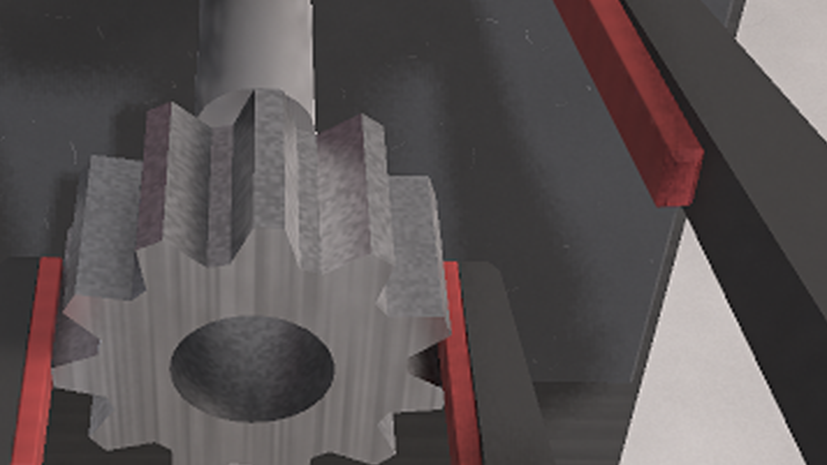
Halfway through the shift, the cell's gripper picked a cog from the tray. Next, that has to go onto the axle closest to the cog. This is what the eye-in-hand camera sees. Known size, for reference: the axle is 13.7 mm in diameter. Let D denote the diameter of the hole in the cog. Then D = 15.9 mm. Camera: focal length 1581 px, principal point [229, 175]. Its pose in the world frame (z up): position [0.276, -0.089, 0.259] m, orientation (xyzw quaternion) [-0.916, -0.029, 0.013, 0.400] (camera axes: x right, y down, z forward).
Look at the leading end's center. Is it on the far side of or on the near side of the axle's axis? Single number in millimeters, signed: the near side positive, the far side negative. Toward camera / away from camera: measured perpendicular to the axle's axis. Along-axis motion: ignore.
0
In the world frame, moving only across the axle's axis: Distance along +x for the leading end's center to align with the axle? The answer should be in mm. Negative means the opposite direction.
0
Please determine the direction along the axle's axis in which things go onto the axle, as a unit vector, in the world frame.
[-0.05, 1.00, 0.00]
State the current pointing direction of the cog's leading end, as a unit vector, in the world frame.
[-0.05, 1.00, 0.00]
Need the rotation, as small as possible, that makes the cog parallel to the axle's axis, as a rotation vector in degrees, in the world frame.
[0, 0, 0]
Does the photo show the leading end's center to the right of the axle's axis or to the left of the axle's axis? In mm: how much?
0 mm
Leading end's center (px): [253, 230]
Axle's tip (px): [254, 135]
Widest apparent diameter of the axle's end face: 122 px
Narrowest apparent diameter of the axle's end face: 91 px
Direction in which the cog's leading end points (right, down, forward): [0.02, -0.68, 0.73]
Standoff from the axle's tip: 15 mm
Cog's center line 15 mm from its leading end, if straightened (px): [252, 338]
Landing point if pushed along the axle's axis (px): [253, 135]
